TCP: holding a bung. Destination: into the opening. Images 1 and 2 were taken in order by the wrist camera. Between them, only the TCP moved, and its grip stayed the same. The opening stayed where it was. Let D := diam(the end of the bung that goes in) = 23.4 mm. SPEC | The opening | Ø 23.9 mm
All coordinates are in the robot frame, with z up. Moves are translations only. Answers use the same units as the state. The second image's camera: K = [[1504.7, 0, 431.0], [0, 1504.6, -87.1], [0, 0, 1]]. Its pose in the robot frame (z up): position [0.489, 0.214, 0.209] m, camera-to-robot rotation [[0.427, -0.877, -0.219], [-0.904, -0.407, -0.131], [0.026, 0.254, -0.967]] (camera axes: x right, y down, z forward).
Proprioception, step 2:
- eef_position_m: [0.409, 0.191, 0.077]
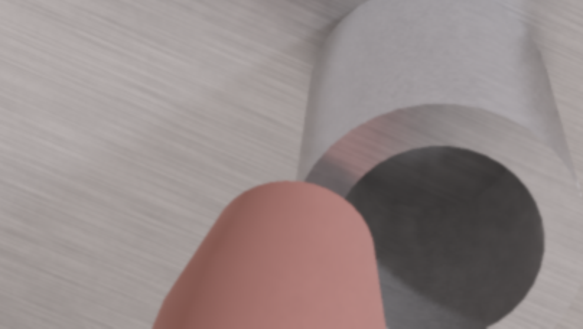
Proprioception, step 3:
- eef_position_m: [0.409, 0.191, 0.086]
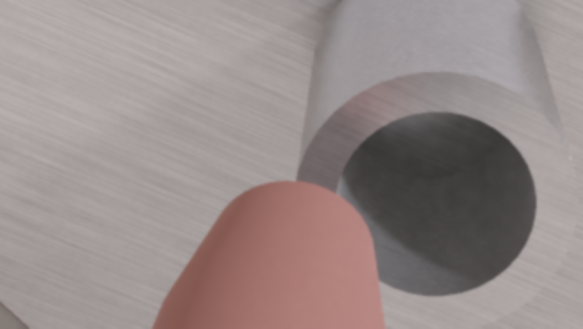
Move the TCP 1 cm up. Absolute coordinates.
[0.409, 0.191, 0.096]
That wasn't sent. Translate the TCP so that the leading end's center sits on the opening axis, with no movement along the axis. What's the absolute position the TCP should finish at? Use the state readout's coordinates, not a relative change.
[0.415, 0.176, 0.086]
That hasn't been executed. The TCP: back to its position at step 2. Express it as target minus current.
[0.000, 0.000, -0.009]
